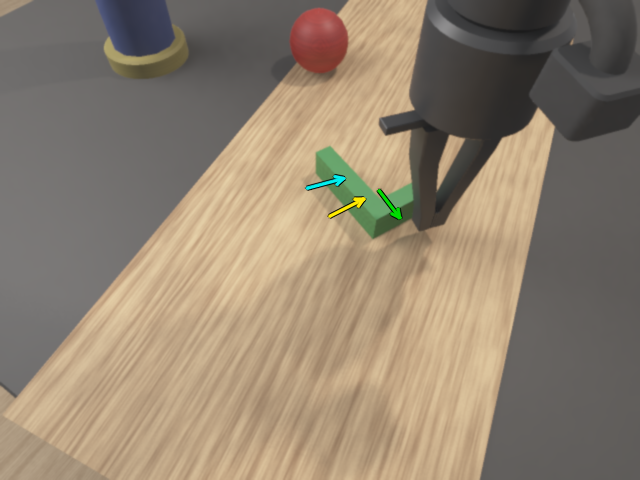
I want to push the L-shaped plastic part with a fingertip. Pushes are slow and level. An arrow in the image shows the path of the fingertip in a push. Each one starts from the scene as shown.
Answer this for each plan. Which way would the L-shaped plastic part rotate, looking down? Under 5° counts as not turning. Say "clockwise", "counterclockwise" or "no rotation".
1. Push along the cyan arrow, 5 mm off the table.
clockwise
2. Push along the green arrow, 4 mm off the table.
clockwise
